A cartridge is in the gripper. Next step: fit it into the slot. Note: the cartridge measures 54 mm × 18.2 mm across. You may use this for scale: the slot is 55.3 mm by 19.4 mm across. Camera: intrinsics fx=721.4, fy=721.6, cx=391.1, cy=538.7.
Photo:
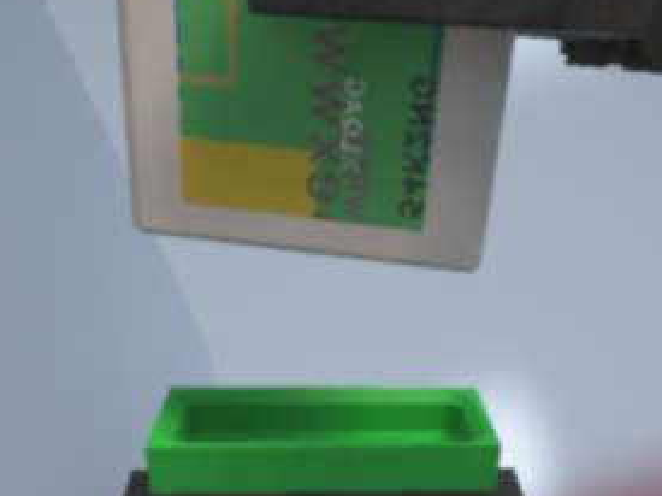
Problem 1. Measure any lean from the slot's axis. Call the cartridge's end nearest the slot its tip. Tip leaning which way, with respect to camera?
Toward the camera.

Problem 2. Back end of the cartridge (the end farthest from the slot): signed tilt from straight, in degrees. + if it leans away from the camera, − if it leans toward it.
4.0°

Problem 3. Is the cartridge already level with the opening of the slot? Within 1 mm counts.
no

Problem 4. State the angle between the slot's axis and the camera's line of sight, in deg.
65.5

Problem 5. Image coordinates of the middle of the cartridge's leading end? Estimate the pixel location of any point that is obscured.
(313, 245)

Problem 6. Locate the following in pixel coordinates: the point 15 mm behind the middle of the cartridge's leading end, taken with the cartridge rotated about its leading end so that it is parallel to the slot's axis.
(311, 139)

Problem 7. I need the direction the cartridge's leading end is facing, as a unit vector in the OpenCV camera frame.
[-0.10, 0.86, 0.50]

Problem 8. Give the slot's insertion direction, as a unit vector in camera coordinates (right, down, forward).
[-0.04, 0.83, 0.56]

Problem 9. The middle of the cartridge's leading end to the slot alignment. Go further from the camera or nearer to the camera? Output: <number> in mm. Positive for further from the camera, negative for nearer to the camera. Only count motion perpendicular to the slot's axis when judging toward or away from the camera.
4.5

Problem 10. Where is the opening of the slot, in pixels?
(326, 414)

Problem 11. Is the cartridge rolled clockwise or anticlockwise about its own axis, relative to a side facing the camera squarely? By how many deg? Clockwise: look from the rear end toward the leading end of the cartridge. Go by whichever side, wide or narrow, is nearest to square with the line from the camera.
11.7° clockwise

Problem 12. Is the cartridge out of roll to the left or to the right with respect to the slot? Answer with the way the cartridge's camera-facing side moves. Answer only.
left

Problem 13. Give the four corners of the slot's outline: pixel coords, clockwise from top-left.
(186, 393), (461, 394), (478, 436), (169, 437)

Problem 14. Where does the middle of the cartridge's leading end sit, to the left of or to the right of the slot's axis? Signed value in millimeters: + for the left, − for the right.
1.6

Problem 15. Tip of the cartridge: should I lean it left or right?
Right.

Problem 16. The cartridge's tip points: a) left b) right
a

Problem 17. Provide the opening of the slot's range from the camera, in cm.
14.0 cm

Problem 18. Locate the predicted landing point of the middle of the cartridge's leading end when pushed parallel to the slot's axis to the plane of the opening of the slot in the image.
(317, 424)
